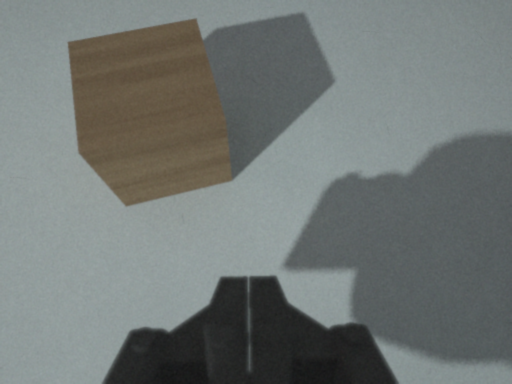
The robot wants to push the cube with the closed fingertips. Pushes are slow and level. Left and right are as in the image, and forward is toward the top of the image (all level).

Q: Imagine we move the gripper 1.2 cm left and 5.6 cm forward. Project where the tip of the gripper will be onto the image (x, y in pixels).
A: [211, 110]

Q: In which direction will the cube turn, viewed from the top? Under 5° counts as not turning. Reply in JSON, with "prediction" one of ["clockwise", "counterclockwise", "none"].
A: {"prediction": "counterclockwise"}

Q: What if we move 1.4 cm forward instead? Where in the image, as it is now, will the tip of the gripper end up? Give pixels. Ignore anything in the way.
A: [249, 241]
